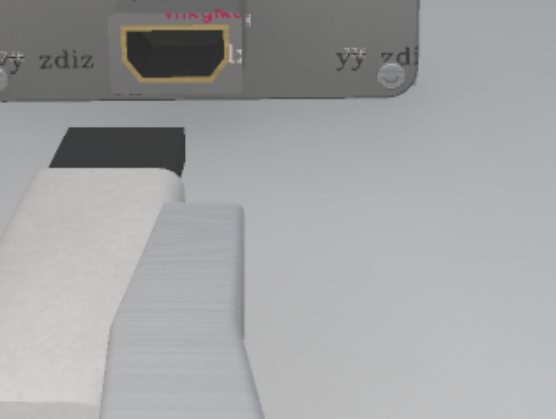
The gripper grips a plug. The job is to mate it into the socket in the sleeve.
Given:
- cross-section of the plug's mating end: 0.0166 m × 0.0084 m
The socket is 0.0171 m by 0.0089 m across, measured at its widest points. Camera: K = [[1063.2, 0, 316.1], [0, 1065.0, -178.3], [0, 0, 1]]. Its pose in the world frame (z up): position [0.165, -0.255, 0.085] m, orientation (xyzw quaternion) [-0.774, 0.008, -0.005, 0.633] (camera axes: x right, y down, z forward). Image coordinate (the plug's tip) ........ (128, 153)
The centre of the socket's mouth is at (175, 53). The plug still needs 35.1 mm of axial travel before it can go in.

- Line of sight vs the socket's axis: 24 degrees
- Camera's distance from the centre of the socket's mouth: 19.4 cm
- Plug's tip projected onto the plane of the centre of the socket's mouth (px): (158, 53)

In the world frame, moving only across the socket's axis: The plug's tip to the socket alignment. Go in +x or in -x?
+x

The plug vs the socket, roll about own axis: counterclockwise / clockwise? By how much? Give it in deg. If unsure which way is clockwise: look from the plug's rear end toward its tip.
0 degrees

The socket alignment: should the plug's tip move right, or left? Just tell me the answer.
Right

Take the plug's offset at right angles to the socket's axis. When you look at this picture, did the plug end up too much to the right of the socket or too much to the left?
left

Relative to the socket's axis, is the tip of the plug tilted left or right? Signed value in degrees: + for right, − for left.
2

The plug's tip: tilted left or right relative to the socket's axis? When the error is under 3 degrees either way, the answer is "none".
none

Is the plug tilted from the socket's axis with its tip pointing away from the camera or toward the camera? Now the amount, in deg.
Toward, 1 degree

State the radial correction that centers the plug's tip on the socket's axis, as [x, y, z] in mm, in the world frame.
[2.9, 0.0, -0.2]

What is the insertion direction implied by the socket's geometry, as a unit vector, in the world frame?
[0.00, 1.00, 0.00]

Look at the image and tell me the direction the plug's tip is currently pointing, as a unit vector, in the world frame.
[0.03, 1.00, 0.00]
